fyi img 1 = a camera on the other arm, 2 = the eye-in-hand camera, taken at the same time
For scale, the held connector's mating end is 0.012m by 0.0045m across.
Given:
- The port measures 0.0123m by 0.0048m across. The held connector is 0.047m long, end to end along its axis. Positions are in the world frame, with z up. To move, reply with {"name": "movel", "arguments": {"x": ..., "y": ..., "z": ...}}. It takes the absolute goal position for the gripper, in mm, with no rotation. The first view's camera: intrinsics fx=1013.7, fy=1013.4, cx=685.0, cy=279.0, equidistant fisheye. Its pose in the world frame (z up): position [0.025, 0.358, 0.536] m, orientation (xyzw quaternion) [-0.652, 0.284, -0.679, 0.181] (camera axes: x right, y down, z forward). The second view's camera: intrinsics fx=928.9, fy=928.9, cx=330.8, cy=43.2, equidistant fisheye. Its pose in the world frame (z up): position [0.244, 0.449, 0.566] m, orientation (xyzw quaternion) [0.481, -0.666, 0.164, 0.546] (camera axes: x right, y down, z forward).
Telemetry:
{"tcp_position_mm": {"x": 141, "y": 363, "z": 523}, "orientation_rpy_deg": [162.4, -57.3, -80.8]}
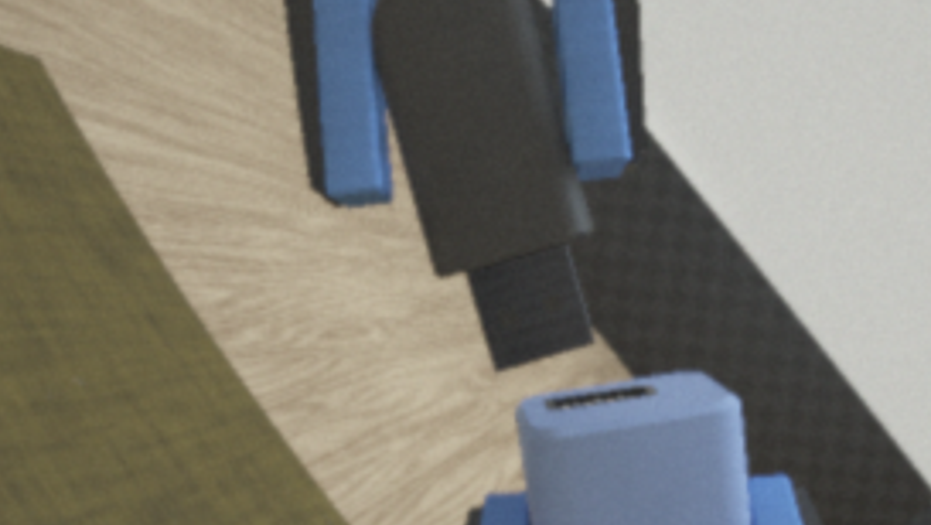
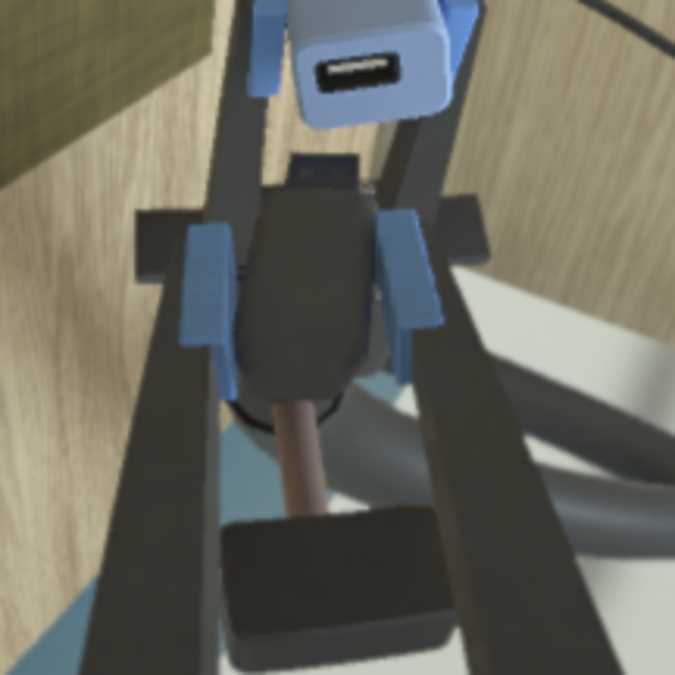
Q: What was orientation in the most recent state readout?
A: [162.4, -57.3, -80.8]
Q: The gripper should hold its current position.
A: {"name": "movel", "arguments": {"x": 141, "y": 363, "z": 523}}
